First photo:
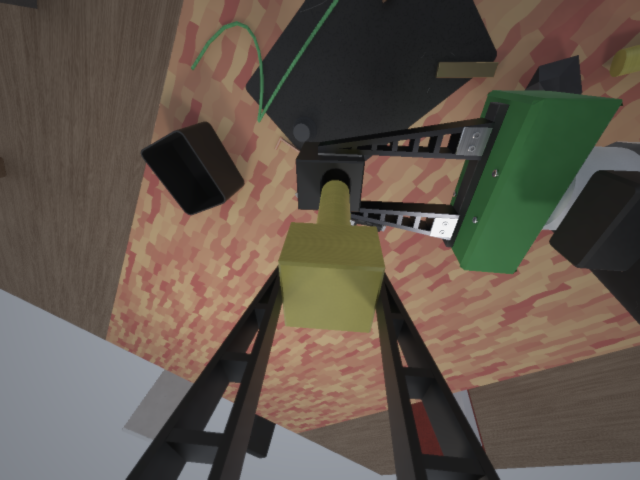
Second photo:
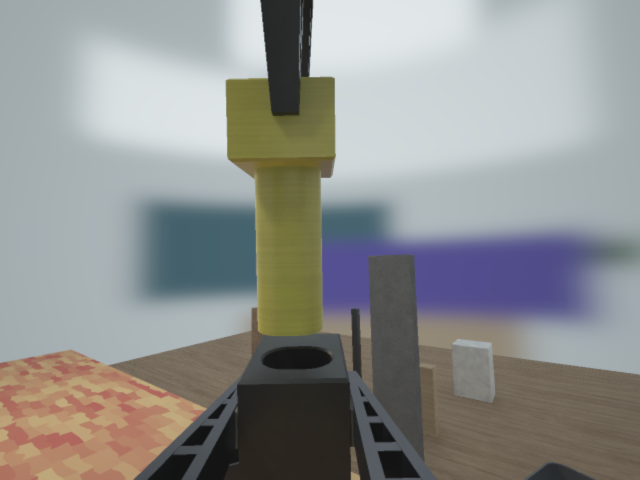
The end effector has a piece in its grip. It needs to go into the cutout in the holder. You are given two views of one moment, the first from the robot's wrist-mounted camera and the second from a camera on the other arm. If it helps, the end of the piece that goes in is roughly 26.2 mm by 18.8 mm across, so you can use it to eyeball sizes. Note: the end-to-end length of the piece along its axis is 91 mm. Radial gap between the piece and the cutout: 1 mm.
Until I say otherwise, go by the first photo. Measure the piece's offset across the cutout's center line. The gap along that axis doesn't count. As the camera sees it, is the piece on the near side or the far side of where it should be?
the far side

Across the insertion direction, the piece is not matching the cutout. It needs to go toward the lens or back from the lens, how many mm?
Toward the lens, 2.4 mm.

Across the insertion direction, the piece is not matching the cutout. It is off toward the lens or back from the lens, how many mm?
Back from the lens, 2.4 mm.
